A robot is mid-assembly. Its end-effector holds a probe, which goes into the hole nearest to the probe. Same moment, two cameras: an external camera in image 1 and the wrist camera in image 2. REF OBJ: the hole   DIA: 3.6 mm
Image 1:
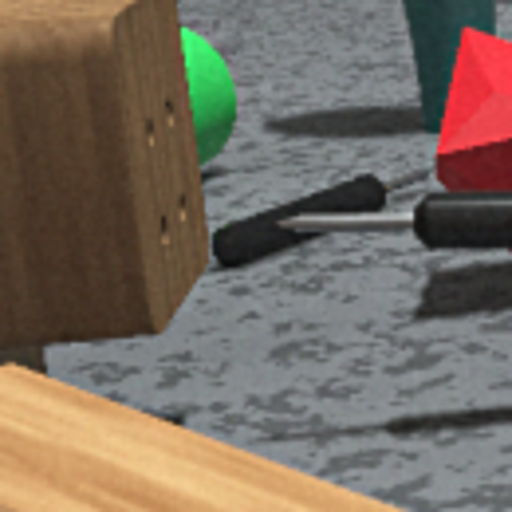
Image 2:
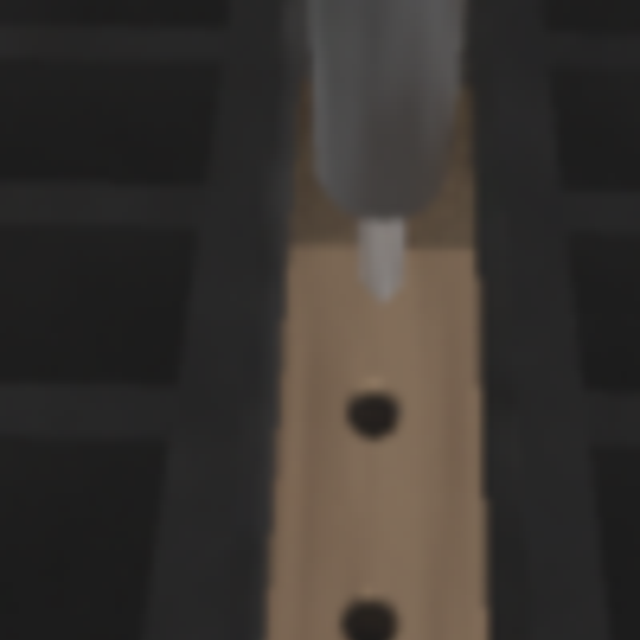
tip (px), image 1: (274, 224)
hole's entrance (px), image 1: (182, 206)
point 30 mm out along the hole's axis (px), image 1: (421, 184)
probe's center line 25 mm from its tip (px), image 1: (474, 220)
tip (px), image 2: (381, 300)
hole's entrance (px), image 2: (373, 411)
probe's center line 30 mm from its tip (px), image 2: (385, 62)
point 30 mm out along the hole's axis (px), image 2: (389, 252)
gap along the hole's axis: 11 mm
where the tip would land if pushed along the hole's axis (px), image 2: (376, 356)
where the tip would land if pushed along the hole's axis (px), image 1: (186, 232)

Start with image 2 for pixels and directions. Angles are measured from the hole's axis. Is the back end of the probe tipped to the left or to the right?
left

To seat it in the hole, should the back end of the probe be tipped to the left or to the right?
right

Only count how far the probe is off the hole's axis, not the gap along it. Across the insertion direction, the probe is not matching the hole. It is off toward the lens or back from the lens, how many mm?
Back from the lens, 3 mm.

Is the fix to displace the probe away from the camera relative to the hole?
No

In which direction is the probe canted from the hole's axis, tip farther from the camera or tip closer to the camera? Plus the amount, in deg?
closer, 5 deg

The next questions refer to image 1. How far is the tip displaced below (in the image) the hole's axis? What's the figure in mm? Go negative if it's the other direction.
3

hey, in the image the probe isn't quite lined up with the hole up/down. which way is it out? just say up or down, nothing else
down
